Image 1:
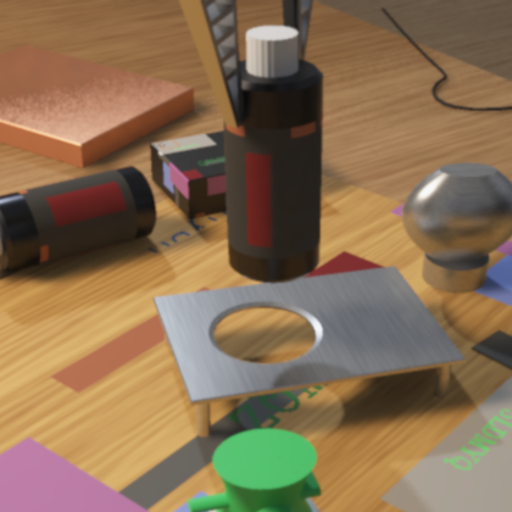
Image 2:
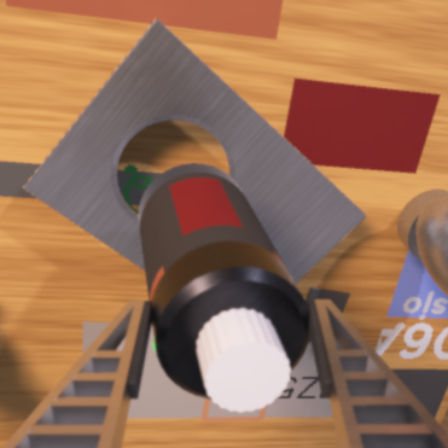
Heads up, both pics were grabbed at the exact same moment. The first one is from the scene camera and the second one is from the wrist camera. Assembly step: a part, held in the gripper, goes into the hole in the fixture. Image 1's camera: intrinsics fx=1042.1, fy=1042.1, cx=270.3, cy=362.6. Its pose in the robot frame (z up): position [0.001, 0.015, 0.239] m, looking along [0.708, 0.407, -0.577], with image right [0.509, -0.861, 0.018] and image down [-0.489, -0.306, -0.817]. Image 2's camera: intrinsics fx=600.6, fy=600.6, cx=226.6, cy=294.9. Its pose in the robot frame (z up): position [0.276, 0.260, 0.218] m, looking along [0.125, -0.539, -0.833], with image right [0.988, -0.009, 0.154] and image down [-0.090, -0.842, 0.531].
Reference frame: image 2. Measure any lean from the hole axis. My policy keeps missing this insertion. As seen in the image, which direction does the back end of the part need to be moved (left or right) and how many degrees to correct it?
Left, 2 degrees

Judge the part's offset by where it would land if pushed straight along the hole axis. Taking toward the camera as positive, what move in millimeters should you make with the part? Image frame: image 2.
1.8 mm

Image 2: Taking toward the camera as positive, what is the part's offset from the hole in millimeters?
-1.8 mm

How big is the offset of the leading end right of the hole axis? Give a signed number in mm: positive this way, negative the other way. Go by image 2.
+3.1

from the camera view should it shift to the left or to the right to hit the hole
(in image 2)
to the left

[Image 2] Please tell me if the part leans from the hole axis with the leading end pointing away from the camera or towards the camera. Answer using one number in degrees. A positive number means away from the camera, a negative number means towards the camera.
+2

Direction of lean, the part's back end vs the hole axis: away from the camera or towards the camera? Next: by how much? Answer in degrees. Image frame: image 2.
Towards, 2 deg
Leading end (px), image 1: (274, 264)
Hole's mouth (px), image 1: (265, 331)
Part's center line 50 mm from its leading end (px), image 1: (273, 133)
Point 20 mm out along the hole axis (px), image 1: (266, 286)
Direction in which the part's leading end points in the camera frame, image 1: [0.01, 0.84, 0.54]
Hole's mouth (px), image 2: (174, 177)
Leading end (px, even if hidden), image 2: (192, 213)
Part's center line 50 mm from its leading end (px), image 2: (219, 292)
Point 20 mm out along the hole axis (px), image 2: (179, 200)
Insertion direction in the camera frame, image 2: [-0.15, -0.53, 0.83]
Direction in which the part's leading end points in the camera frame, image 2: [-0.18, -0.49, 0.85]
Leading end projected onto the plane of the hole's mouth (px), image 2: (183, 180)
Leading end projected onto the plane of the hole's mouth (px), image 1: (272, 328)
